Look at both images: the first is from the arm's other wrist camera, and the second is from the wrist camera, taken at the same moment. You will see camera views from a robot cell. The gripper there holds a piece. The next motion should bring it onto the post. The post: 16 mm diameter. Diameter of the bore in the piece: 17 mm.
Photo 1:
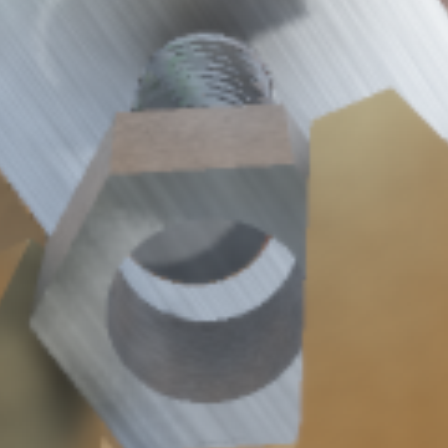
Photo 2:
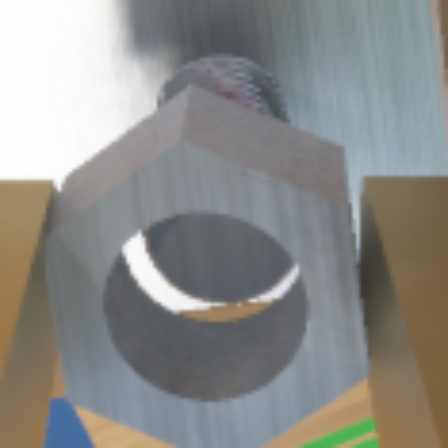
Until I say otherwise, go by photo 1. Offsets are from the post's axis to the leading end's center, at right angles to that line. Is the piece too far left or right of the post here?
right

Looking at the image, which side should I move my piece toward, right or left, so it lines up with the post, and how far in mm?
Left, 1.4 mm

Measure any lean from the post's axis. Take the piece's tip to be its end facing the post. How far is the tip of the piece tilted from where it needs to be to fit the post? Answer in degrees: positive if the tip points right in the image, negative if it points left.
-3°

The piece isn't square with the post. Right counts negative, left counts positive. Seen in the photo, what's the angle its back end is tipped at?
-3°

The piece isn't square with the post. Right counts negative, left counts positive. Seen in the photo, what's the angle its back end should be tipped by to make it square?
3°
